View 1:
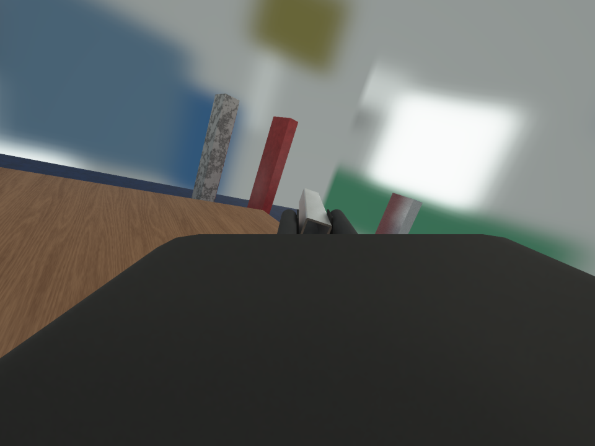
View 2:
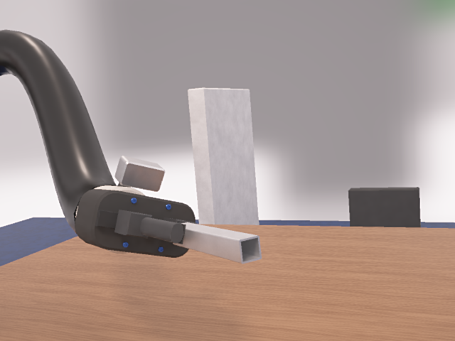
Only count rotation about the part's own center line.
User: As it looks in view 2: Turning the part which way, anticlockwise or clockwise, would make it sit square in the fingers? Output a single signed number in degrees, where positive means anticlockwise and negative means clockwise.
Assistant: -19
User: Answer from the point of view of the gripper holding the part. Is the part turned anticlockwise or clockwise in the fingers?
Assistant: Clockwise
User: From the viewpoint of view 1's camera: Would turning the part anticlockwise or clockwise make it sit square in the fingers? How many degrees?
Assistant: Anticlockwise, 19°
